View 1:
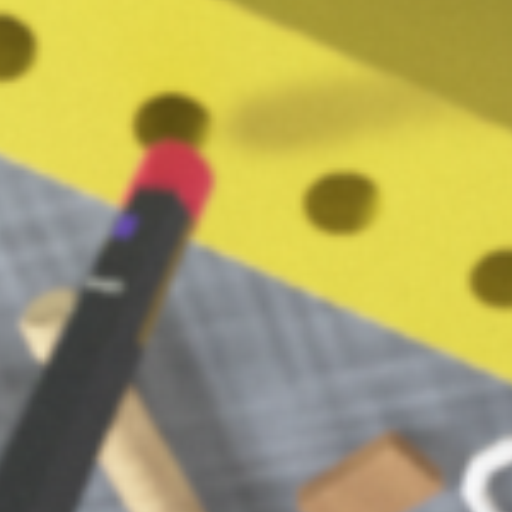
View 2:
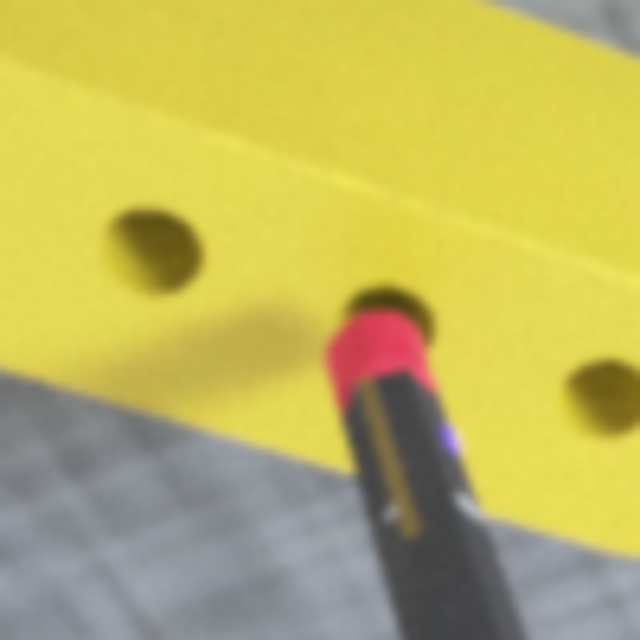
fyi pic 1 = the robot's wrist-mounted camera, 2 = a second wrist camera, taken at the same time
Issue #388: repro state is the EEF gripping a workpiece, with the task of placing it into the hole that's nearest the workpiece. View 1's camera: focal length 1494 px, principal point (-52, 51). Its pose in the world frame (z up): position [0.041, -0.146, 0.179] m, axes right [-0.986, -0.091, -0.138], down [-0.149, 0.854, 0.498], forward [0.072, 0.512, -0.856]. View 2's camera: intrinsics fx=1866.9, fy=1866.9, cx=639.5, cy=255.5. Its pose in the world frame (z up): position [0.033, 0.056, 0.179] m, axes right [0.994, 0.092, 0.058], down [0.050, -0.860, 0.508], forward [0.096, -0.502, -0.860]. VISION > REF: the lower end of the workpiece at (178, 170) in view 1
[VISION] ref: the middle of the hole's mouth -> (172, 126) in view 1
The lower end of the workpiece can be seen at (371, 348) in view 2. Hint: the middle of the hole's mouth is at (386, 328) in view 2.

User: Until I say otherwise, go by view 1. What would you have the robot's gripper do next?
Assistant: Tilt the workpiece's tail end 13.4° right, pivoting on its leading end. Move the workpiece 1 mm left and 2 mm towards the camera. Then push it straight in.
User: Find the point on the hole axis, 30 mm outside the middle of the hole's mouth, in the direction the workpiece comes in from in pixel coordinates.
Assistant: (169, 279)
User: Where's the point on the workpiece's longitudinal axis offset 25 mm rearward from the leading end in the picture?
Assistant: (122, 293)
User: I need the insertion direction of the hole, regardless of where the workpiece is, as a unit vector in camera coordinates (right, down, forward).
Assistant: [0.14, -0.50, 0.86]
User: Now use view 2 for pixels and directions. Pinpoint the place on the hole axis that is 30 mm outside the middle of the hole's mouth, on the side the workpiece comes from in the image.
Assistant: (365, 517)
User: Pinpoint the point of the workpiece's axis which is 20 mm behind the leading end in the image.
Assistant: (410, 470)
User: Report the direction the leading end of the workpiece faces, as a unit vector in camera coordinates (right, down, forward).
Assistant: [-0.29, -0.49, 0.82]
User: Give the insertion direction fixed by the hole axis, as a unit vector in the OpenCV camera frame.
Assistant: [-0.06, -0.51, 0.86]
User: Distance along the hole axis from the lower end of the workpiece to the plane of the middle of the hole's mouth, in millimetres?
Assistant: 7 mm
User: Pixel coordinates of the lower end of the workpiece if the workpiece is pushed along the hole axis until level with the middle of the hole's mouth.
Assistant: (375, 311)
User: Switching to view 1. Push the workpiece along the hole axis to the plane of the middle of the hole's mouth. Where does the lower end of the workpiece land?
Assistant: (178, 140)
